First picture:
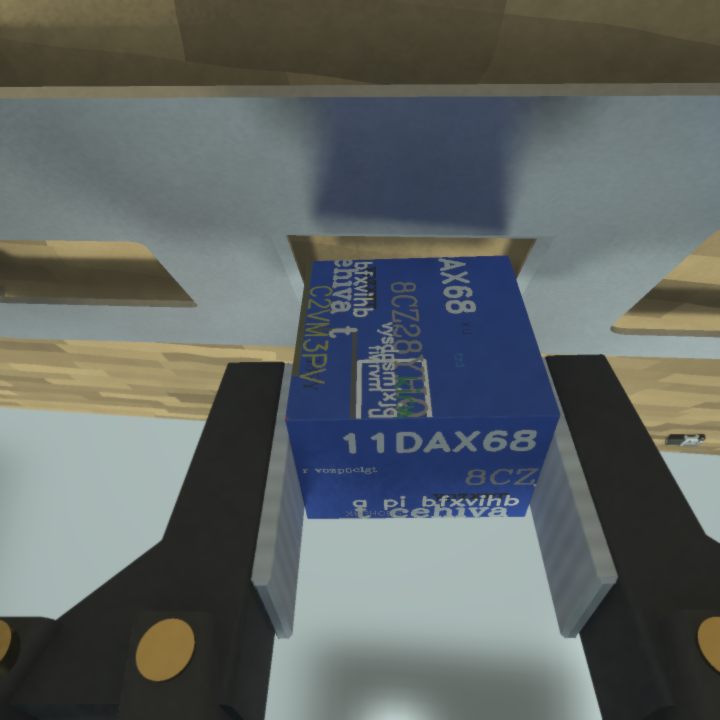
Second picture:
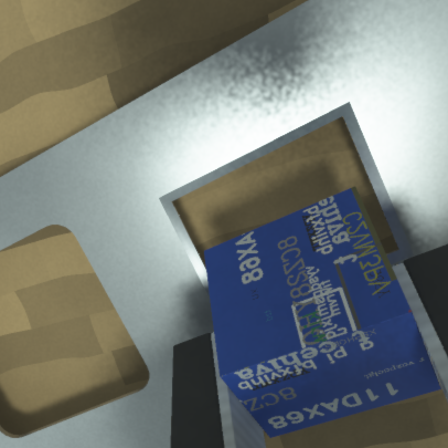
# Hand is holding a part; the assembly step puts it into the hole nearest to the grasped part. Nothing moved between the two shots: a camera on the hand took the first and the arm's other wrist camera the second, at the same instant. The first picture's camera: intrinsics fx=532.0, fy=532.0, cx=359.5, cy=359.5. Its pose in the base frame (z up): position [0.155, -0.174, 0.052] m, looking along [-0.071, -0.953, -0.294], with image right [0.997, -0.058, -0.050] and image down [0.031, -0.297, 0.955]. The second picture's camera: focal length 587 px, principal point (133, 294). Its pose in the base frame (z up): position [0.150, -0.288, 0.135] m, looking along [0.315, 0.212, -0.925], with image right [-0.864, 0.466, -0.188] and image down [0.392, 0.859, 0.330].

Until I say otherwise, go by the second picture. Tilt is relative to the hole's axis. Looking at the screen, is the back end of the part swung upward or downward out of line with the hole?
downward
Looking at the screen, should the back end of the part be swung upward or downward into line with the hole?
upward
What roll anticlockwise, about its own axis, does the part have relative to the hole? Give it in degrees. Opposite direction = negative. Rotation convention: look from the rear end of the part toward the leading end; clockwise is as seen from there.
0
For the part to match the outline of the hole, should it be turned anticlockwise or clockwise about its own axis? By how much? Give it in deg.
0°
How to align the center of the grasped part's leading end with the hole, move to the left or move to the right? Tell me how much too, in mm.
2.5 mm left
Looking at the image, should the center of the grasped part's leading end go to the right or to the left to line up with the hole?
Left
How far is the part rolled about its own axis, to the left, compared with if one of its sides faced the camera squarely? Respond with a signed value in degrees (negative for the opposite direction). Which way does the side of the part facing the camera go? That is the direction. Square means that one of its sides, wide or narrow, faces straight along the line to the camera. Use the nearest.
8
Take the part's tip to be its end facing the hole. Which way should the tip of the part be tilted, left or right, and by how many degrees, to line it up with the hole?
Right, 10 degrees
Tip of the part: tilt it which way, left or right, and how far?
10° to the right
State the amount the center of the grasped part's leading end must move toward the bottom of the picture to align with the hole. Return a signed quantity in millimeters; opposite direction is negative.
-4.4
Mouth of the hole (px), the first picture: (406, 284)
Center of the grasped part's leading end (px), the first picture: (405, 314)
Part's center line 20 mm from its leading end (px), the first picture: (413, 408)
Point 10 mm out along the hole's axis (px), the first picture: (405, 337)
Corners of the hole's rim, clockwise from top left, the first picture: (285, 239), (537, 243), (498, 318), (313, 313)
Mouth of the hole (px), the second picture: (283, 225)
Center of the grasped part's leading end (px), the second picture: (295, 256)
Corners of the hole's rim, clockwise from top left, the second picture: (171, 202), (343, 116), (400, 250), (231, 320)
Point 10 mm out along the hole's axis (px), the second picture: (285, 237)
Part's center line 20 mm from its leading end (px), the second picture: (318, 334)
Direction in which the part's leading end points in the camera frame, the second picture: [0.00, -0.72, 0.70]
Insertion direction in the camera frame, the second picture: [0.19, -0.33, 0.93]
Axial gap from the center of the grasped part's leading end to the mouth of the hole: 7.7 mm
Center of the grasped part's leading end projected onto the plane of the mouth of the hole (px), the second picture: (293, 246)
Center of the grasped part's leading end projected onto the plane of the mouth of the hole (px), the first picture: (407, 271)
